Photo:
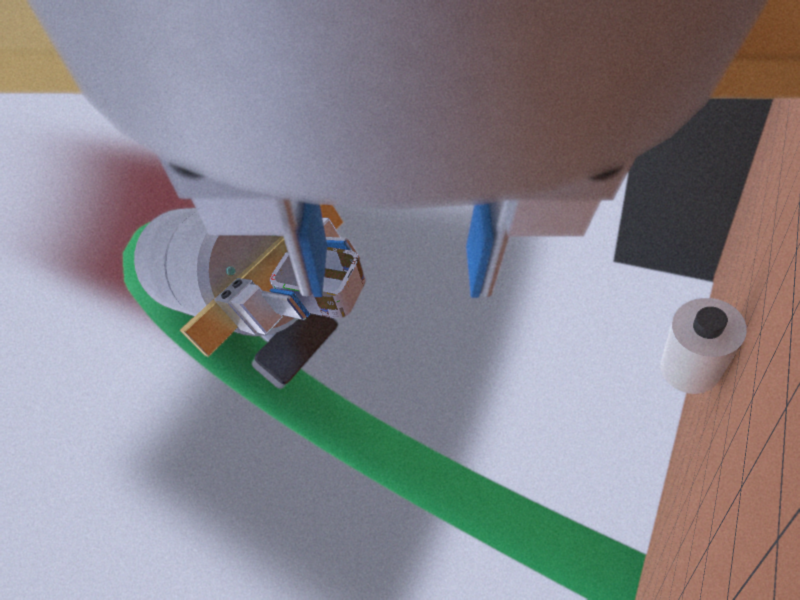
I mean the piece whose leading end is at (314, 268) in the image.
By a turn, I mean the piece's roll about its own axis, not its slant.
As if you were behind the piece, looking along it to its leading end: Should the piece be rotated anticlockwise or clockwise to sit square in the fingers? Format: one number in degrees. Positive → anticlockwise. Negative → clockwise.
15
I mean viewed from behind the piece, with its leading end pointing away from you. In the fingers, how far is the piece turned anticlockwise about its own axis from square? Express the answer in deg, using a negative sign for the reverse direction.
-15
